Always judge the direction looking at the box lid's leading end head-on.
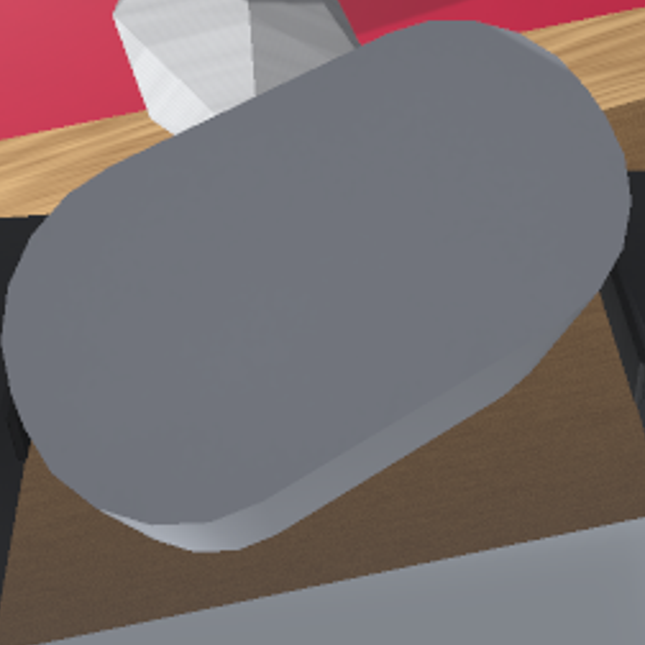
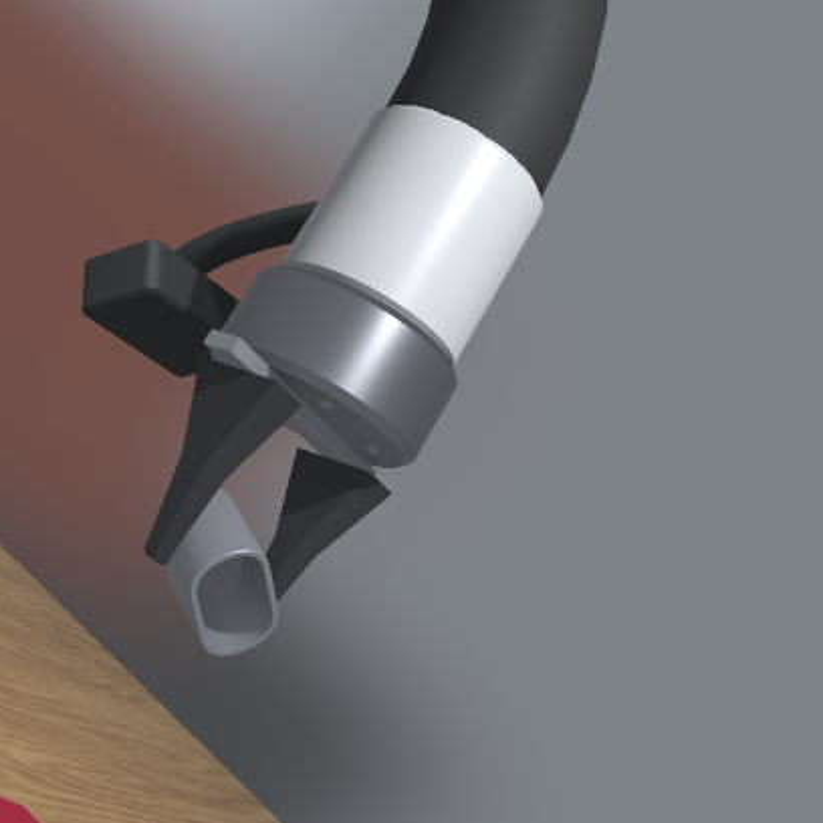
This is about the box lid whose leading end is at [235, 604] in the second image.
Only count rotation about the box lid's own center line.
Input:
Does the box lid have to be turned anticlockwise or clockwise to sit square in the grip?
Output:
Anticlockwise
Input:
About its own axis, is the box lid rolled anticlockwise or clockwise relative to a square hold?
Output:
Clockwise
